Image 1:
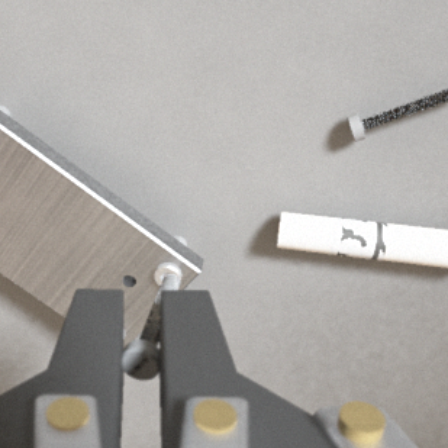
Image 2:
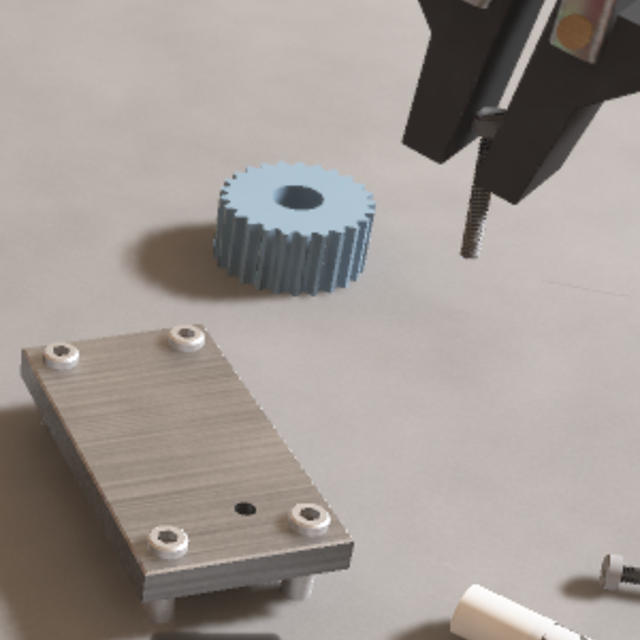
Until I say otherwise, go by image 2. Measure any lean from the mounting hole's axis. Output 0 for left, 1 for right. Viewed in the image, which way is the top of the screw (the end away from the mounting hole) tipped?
0
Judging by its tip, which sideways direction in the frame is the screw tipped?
Right
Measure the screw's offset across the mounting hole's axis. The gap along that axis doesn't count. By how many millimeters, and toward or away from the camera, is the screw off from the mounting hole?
19 mm away from the camera.
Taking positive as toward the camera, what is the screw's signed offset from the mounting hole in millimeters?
-19 mm
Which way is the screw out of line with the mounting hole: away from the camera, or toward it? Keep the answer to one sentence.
It is out of line away from the camera.
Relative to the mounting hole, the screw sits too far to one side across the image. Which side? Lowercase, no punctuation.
right
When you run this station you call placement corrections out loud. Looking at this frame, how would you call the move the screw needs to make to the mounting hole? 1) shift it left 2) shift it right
1
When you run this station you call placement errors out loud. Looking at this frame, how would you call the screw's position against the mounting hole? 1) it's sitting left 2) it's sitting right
2
